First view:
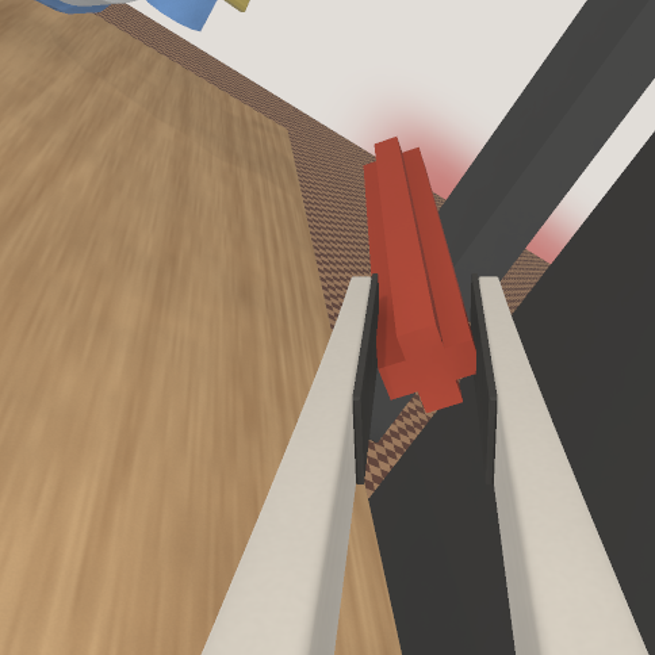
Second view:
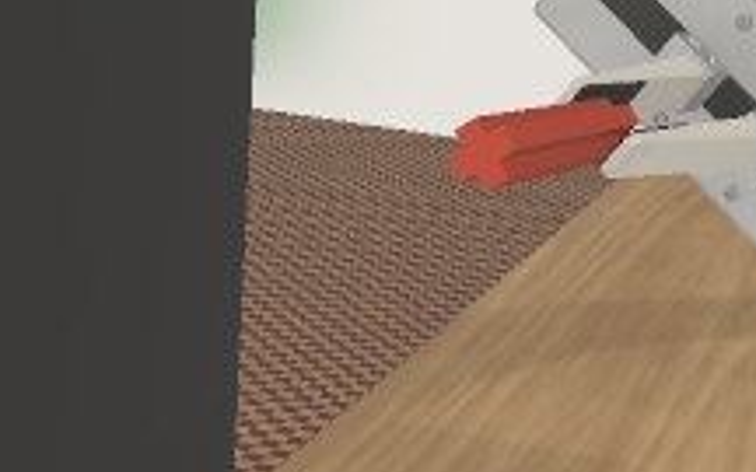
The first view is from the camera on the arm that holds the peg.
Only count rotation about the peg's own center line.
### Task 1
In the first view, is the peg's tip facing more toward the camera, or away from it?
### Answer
away
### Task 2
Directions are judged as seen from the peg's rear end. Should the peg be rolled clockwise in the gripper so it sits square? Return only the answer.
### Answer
yes
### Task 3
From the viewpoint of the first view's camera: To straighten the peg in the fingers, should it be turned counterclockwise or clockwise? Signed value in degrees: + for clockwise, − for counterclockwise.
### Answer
17
